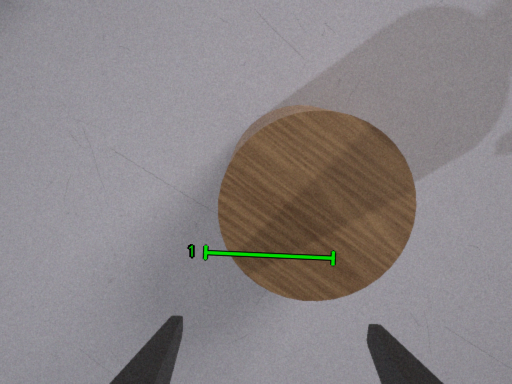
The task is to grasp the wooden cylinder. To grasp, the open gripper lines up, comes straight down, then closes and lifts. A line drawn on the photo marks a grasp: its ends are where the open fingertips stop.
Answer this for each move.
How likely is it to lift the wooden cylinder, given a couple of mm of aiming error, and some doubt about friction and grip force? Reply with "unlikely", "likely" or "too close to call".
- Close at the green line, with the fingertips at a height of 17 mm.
unlikely
